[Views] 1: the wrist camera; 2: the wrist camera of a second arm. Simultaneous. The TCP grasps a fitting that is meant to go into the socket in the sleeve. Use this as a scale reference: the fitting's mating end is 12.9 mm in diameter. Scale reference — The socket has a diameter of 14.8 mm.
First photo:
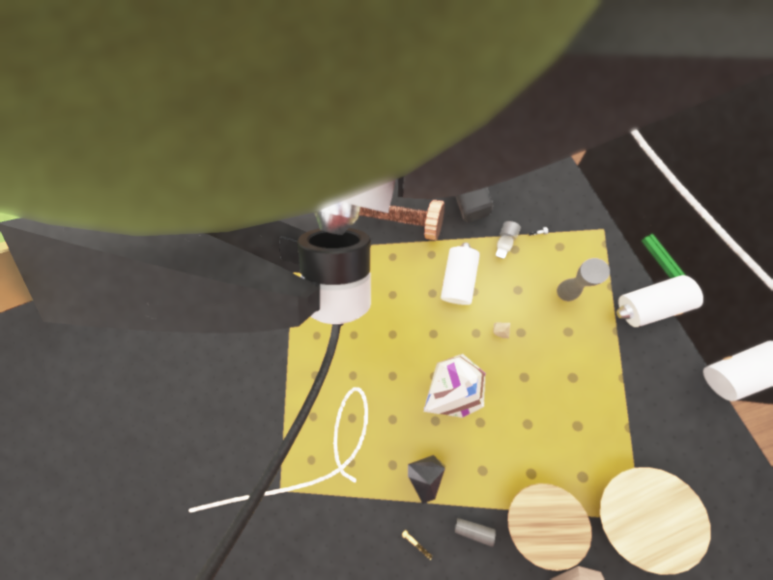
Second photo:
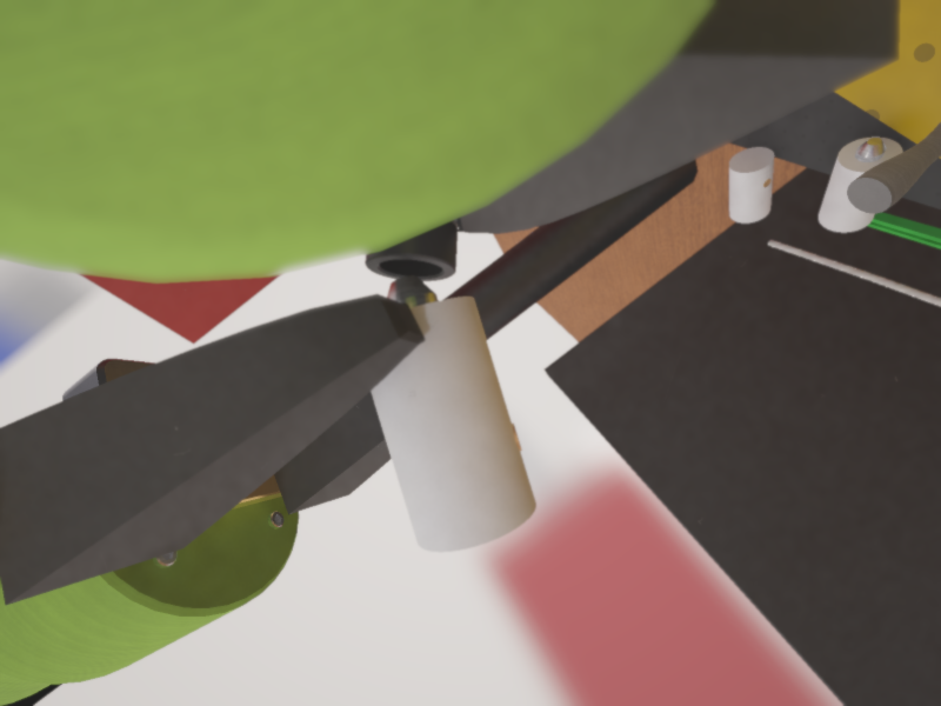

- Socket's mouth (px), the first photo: (334, 238)
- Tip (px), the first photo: (331, 231)
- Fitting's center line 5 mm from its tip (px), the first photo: (334, 214)
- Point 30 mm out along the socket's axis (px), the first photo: (329, 124)
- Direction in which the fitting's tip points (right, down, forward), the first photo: [-0.23, 0.95, 0.22]
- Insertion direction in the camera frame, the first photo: [-0.02, 0.87, 0.49]
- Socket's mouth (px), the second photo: (411, 270)
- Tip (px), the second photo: (403, 280)
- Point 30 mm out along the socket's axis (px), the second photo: (404, 398)
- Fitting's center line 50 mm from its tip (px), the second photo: (465, 484)
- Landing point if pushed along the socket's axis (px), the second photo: (404, 269)
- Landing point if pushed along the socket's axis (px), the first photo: (331, 240)

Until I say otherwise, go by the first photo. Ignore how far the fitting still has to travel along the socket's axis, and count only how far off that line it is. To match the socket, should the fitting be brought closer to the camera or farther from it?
Farther

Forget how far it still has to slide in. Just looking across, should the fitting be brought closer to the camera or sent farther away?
farther away

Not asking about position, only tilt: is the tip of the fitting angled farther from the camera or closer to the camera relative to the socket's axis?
Closer

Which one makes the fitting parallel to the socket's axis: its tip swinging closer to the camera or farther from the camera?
Farther

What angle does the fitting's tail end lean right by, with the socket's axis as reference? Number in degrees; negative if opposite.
14
